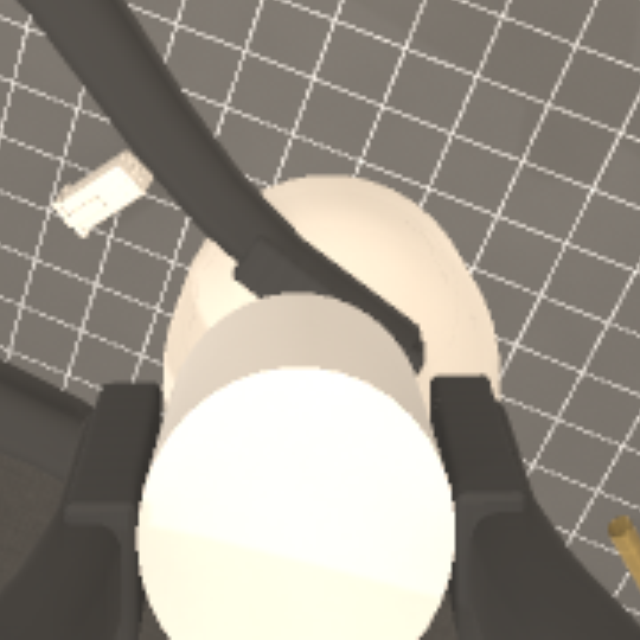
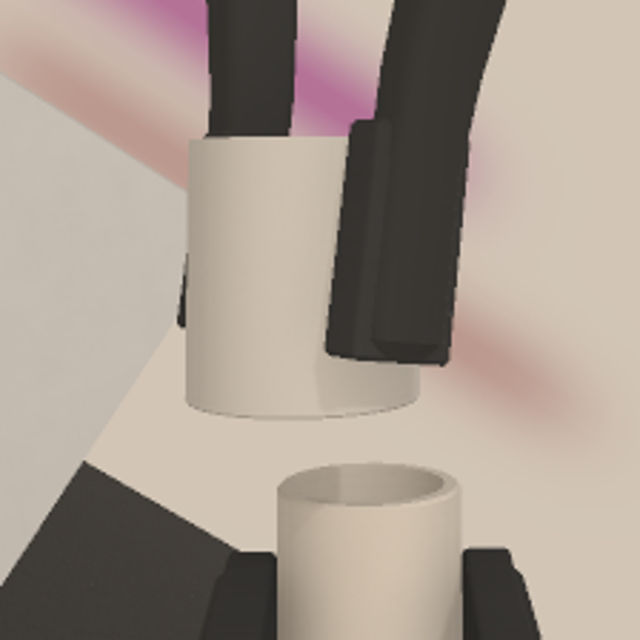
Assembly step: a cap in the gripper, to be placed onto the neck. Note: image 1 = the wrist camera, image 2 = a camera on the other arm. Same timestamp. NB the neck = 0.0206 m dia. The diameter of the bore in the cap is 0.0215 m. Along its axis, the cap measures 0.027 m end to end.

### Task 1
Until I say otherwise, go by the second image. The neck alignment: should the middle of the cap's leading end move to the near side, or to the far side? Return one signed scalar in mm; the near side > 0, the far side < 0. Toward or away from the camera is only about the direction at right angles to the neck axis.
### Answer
-11
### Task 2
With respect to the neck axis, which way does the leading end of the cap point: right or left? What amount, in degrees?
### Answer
0.0 degrees
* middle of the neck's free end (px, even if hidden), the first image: x=345, y=514
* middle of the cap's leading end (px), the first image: x=296, y=425
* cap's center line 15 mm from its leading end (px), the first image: x=296, y=479
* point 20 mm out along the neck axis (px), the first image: x=353, y=598
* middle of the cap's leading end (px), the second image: x=303, y=397
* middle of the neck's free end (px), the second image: x=369, y=482
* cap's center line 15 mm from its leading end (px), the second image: x=303, y=252
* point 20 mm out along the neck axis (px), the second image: x=368, y=302
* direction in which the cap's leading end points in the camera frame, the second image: [0.01, 0.99, -0.12]
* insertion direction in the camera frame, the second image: [0.01, 0.99, -0.12]
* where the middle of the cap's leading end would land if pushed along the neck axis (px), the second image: x=303, y=510
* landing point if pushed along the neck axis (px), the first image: x=295, y=391
